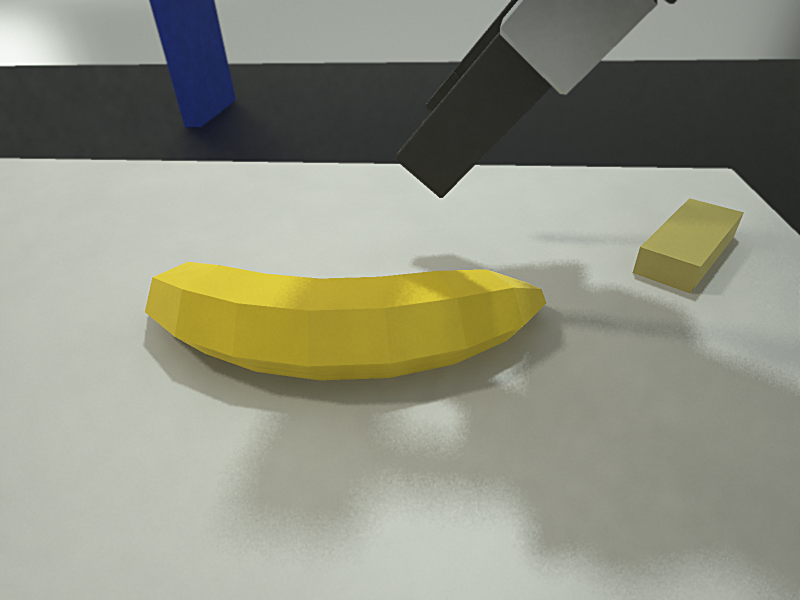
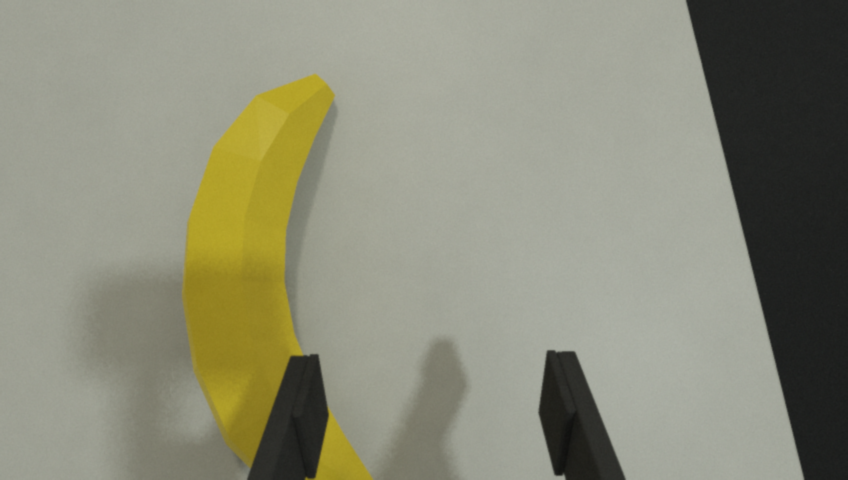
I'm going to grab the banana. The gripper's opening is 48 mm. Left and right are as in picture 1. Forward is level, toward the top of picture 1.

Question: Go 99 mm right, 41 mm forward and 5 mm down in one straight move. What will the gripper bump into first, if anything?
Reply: Nothing
